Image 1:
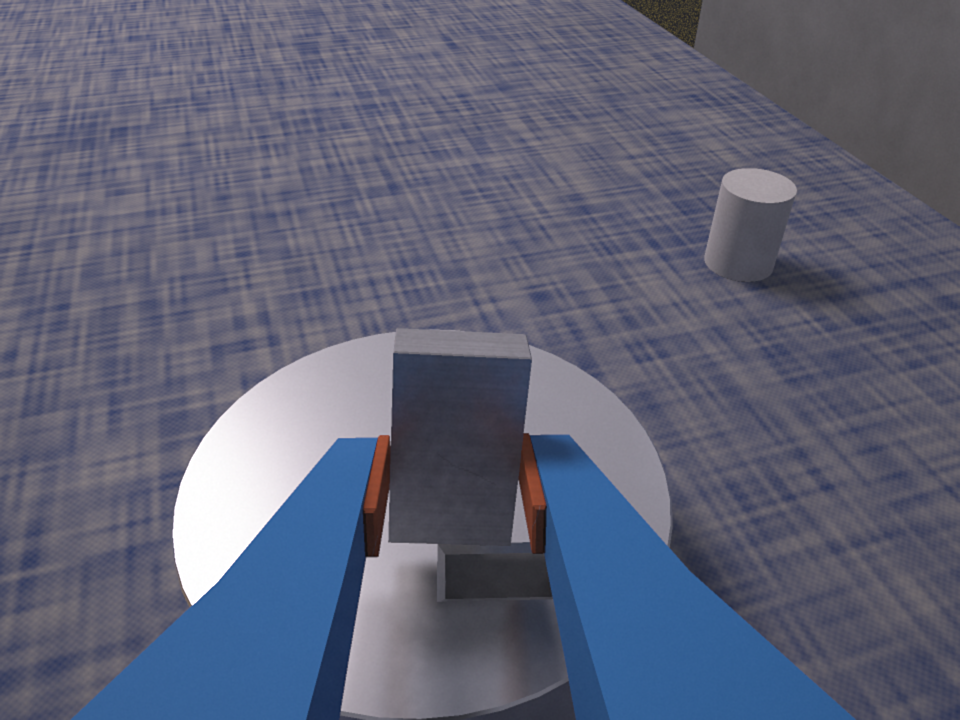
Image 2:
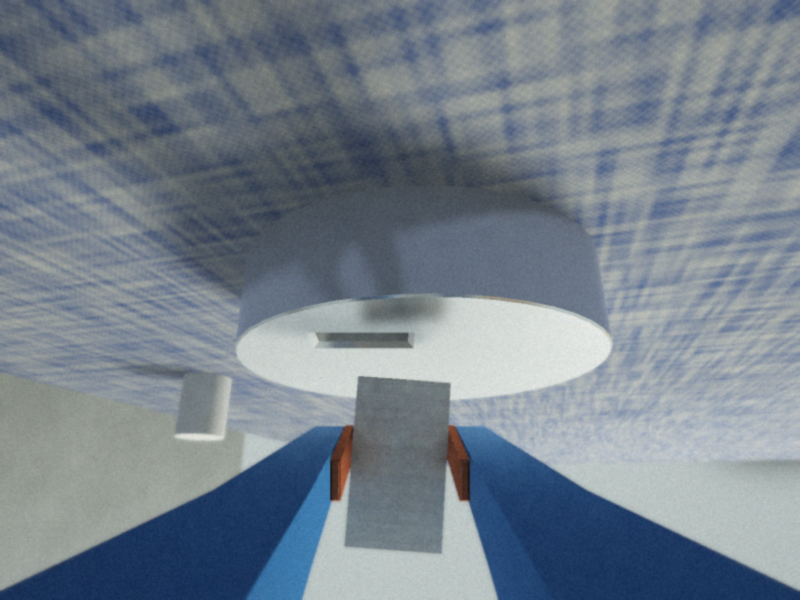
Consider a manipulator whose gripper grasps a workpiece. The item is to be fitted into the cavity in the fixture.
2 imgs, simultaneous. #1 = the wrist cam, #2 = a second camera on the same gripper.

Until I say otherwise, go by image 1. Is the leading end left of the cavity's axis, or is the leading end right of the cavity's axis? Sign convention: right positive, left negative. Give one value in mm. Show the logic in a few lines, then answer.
Leading end at [449, 528], cavity at [505, 570]
Gap along the axis ≈ 8.7 mm
Pushed straight in, it lands at [450, 557]
Its miss has a component of 55.2 px left
Scale that way ≈ 5.24 px/mm
Offset = 55.2 / 5.24 = 10.5 mm
So: -10.5

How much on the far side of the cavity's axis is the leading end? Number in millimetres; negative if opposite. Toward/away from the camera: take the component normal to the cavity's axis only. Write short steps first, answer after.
Image 1: leading end at [449, 528], cavity at [505, 570]
Image 2: leading end at [404, 379], cavity at [362, 340]
Let g be the gap along the axis, d the offset away from image 1's camera, and s the offset to the right in image 1
s ≈ -10.5 mm
In image 1 it looks 6.7 mm out along the axis: 0.57 g + 0.82 d + 0.05 s = 6.7
In image 2 it looks 9.1 mm out along the axis: 0.95 g + 0.31 d + 0.01 s = 9.1
Solving: g = 8.8 mm, d = 2.7 mm
So: 2.7

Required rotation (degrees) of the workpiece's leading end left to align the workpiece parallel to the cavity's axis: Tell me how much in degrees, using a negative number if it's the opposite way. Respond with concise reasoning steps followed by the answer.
Leading end at [449, 528]
30 mm back along its center line: [459, 386]
If it were straight, that would be at [447, 412]
The difference has a component of 10.6 px right
At about 6.09 px/mm, that's 10.6 / 6.09 = 1.7 mm
Its tail end leans asin(1.7 / 30) = 3° that way, so its leading end points left
So: -3

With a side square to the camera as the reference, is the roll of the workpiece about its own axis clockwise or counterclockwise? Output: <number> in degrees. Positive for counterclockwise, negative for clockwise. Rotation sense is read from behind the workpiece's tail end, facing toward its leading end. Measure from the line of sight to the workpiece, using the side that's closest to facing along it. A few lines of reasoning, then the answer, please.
Across its leading end, its midline runs from [389, 527] to [508, 530]
Square to the camera, that would run from [389, 525] to [508, 532]
So it's rolled about 3° counterclockwise
So: 3

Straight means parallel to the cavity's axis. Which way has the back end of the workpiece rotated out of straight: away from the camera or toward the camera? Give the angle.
Away from the camera, 14°

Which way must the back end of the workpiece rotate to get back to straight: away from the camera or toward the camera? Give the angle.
Toward the camera, 14°
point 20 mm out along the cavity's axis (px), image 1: [508, 502]
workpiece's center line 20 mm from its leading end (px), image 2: [398, 463]
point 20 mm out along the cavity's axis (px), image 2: [359, 423]
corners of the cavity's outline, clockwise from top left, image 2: [312, 334], [408, 334], [408, 346], [318, 346]
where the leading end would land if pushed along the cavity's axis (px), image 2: [404, 344]

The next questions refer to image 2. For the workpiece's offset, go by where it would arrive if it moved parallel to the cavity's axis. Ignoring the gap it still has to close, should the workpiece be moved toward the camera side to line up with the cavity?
Yes

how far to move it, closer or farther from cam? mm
closer, 2.9 mm
